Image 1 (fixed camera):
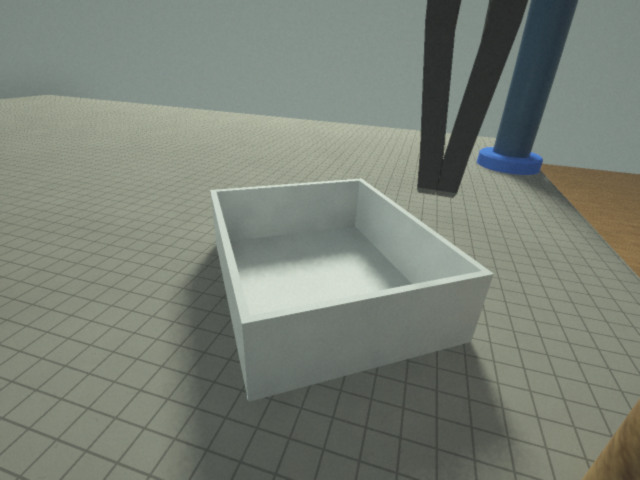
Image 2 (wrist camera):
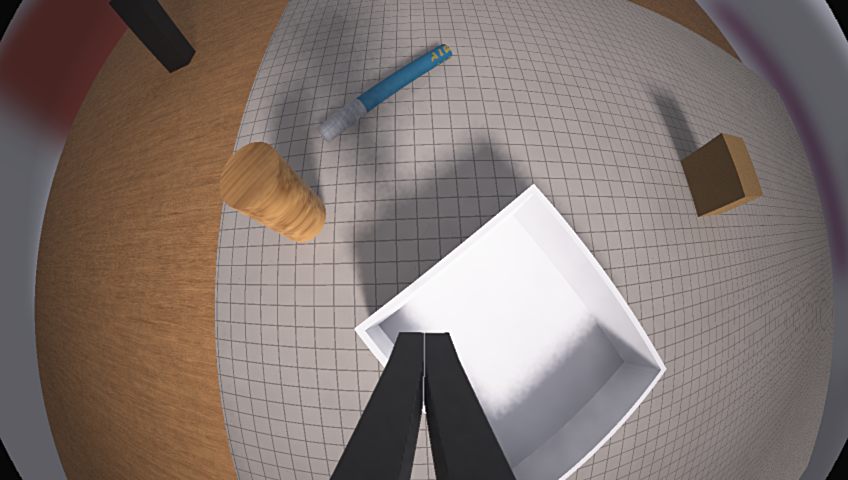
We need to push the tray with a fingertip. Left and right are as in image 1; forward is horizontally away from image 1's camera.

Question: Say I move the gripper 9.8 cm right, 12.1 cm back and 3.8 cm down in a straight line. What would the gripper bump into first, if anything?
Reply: The cylinder
